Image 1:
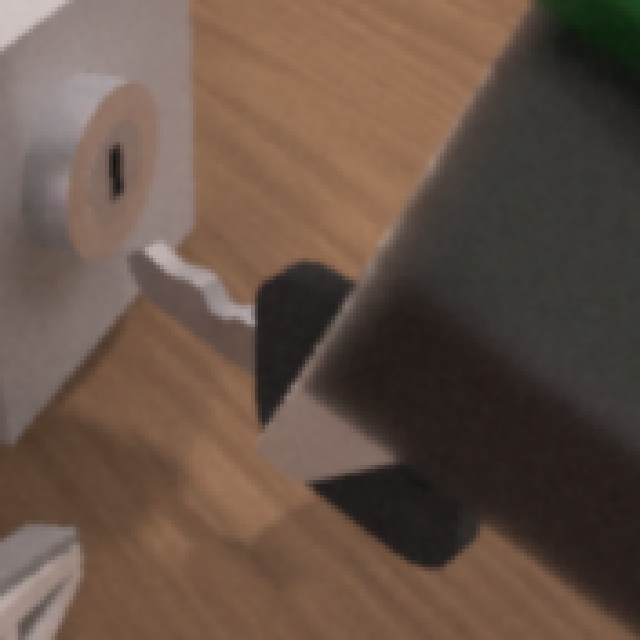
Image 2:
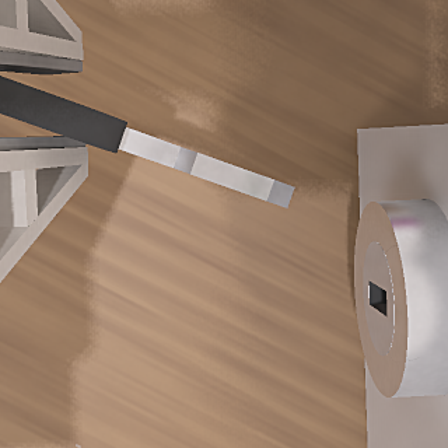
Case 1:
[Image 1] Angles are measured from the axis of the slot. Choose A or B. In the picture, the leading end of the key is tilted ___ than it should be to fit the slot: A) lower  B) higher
B

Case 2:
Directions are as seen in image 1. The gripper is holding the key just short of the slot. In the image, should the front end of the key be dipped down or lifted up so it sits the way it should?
down

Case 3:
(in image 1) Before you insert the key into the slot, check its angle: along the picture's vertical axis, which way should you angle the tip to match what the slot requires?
Down

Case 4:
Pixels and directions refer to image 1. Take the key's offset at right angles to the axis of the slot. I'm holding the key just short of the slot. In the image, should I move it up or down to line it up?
up

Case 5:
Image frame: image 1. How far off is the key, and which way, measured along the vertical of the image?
9.0 mm toward the bottom

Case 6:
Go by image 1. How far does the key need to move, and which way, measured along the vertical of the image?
9.0 mm toward the top

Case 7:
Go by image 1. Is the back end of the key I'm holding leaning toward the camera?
Yes.

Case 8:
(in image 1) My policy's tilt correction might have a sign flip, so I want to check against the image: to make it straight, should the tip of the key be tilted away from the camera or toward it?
The tip should be tilted toward the camera.

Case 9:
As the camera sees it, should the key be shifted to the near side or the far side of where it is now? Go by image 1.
the far side

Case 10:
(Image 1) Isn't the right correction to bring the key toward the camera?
No
